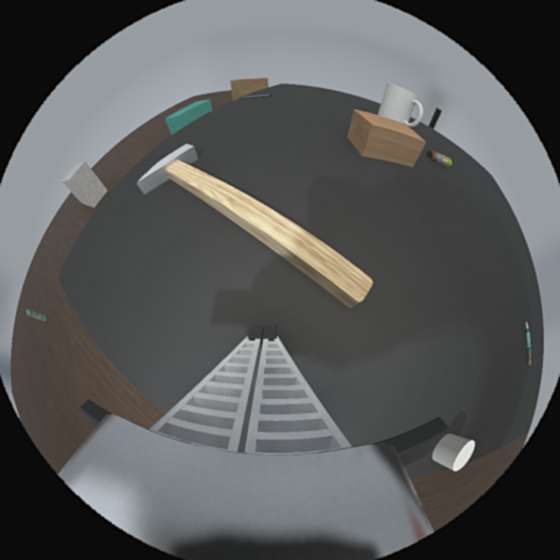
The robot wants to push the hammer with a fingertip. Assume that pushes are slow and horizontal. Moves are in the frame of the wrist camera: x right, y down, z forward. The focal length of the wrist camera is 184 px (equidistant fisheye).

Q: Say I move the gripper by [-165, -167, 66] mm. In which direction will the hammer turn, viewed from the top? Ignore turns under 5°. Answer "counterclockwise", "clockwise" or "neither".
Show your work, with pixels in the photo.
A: The push goes from [264, 332] to [149, 179].
In the photo, it goes mostly up.
The center of mass is at [178, 168].
The push's line passes left of the center of mass.
Pushing up, left of the center of mass, turns it clockwise.
Answer: clockwise

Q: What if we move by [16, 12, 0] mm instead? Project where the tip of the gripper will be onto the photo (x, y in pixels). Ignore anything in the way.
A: [289, 350]

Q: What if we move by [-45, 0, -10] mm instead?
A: [191, 333]

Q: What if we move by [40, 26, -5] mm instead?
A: [327, 370]
